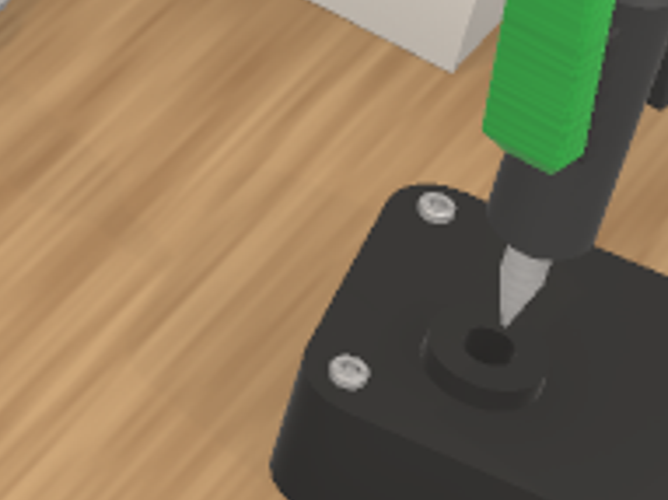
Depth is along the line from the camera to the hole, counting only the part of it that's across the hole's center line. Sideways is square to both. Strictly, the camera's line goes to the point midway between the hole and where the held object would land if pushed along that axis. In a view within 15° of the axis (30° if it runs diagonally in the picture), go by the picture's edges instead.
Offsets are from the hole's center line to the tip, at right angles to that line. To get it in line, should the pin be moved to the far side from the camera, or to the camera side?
To the far side from the camera, 4.9 mm.
